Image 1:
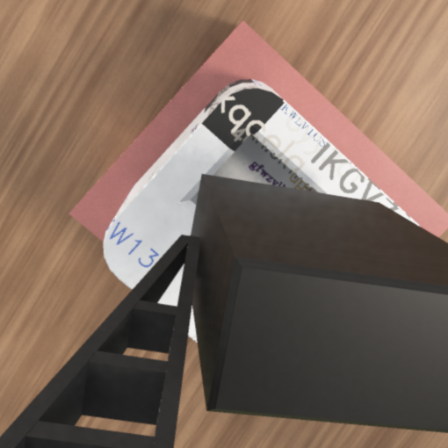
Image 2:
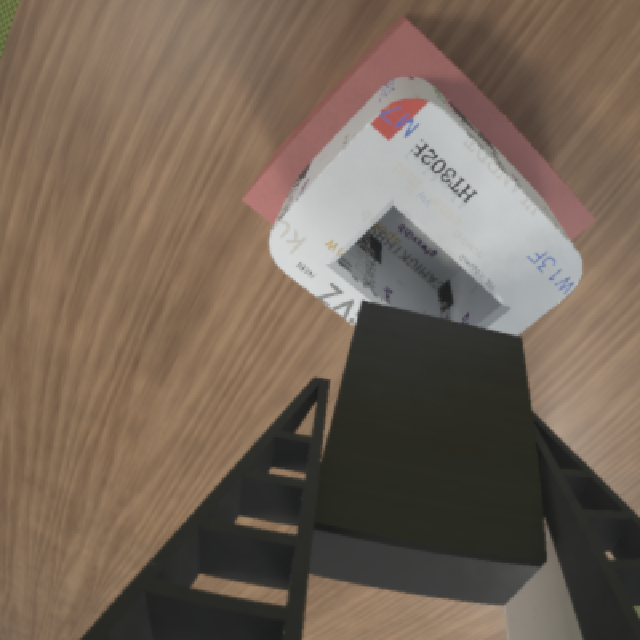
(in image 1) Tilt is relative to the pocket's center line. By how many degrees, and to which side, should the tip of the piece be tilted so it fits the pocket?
6° to the right

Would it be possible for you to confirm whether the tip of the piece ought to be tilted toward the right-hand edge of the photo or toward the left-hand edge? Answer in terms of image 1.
It ought to be tilted toward the right-hand edge.

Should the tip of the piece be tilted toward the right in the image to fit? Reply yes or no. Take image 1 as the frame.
yes

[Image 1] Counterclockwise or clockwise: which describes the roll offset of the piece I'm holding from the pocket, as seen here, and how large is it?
Counterclockwise, 32°.

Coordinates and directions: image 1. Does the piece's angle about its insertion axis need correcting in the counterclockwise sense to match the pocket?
No.

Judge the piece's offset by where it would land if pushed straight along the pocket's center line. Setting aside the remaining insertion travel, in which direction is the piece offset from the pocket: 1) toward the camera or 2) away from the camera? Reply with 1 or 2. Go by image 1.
1

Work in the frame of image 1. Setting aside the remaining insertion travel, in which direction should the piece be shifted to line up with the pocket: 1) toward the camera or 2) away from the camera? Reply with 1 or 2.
2

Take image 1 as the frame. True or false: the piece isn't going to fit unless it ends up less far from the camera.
False
